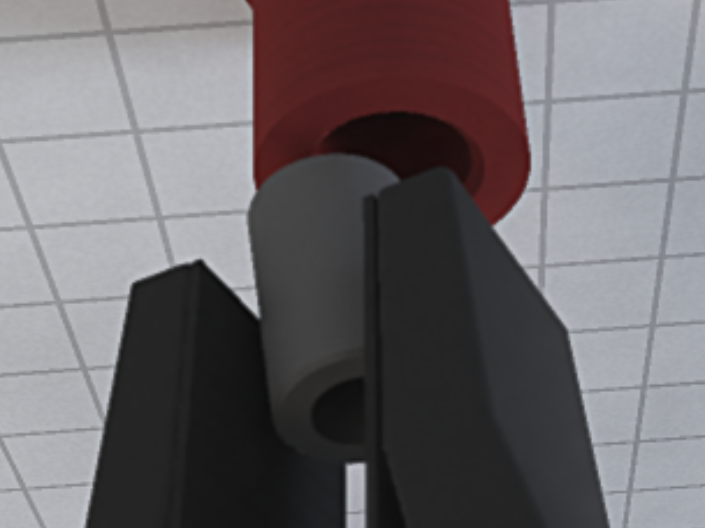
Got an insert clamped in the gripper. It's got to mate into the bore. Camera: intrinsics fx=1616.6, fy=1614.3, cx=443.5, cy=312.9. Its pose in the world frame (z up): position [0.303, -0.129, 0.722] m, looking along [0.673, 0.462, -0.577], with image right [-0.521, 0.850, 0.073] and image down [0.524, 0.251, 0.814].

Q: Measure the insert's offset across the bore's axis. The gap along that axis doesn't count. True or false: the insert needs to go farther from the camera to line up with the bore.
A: True

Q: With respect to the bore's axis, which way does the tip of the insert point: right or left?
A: left

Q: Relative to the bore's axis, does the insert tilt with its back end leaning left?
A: no

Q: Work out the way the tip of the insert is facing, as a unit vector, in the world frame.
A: [0.15, -0.02, -0.99]

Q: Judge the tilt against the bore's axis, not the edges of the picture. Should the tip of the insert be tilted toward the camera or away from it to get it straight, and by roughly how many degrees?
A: Toward the camera, 7°

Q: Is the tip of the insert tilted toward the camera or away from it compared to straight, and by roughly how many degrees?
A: Away from the camera, 7°

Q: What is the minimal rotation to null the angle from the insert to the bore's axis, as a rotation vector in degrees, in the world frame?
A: [1, 9, 0]

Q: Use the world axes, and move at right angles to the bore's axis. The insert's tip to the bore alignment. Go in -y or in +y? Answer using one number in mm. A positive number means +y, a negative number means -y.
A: +5.4

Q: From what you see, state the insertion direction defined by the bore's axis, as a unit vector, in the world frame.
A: [0.00, 0.00, -1.00]

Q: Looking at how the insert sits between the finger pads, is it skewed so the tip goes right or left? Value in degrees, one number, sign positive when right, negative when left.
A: -8

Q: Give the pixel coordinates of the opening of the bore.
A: (392, 174)

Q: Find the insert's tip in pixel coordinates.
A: (328, 215)

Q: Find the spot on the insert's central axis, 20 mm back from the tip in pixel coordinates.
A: (360, 390)

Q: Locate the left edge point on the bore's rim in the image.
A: (312, 178)

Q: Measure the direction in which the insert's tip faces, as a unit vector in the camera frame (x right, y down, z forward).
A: [-0.17, -0.73, 0.66]

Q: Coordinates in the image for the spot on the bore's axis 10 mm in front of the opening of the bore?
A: (399, 263)

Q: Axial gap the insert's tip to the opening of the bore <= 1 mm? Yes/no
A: no

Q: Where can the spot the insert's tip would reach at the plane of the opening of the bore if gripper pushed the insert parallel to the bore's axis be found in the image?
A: (326, 172)

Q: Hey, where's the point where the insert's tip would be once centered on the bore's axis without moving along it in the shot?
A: (395, 216)
